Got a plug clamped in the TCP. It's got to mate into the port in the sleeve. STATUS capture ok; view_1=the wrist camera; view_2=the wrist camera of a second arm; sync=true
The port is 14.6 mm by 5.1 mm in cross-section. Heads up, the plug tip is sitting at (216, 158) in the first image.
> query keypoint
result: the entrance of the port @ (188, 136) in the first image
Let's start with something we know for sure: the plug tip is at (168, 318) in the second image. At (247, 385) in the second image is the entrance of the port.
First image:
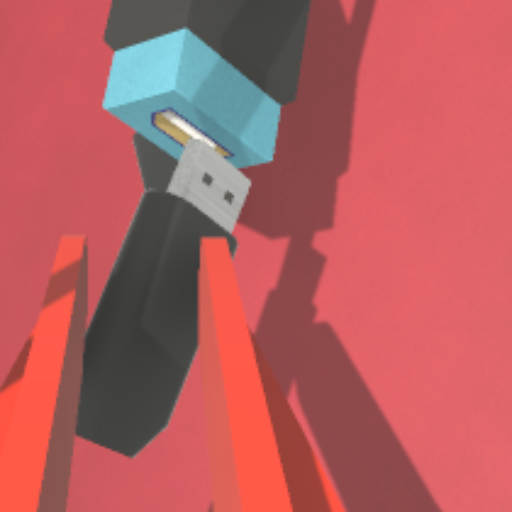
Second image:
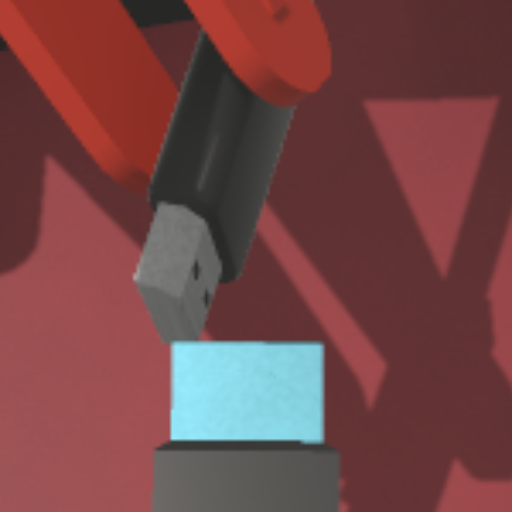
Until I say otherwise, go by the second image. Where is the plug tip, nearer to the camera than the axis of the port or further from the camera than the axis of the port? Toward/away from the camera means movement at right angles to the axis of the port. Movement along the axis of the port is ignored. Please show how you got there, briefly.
The second image: tip at (168, 318), port at (247, 385)
The first image: tip at (216, 158), port at (188, 136)
Let g be the gap along the axis, d the offset away from the second image's camera, and s the offset to the right in the second image
s ≈ -8.1 mm
In the second image it looks 6.6 mm out along the axis: 0.93 g - 0.36 d - 0.01 s = 6.6
In the first image it looks 4.5 mm across the axis (right is positive): 0.72 d - 0.7 s = 4.5
Solving: g = 6.4 mm, d = -1.6 mm
Answer: Nearer

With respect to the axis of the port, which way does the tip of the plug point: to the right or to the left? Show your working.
Tip at (168, 318)
20 mm back along its center line: (225, 145)
If it were straight, that would be at (172, 137)
The difference has a component of 53.0 px to the right
At about 9.63 px/mm, that's 53.0 / 9.63 = 5.5 mm
Its tail end leans asin(5.5 / 20) = 16° that way, so its tip points to the left
Answer: Left

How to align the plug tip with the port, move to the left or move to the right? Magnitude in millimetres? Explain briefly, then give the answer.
Tip at (168, 318), port at (247, 385)
Gap along the axis ≈ 6.4 mm
Pushed straight in, it lands at (167, 377)
Its miss has a component of 80.4 px to the left
Scale that way ≈ 9.89 px/mm
Offset = 80.4 / 9.89 = 8.1 mm
Answer: Right, 8.1 mm

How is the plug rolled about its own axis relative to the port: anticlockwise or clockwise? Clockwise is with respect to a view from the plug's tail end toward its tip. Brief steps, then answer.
Across its tip, its midline runs from (147, 313) to (189, 322)
Matched to the port, that would run from (147, 312) to (189, 324)
So it's rolled about 9° clockwise
Answer: Clockwise
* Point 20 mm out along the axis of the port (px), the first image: (165, 257)
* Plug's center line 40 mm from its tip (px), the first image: (111, 421)
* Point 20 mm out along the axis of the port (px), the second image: (249, 203)
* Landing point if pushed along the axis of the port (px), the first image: (223, 119)
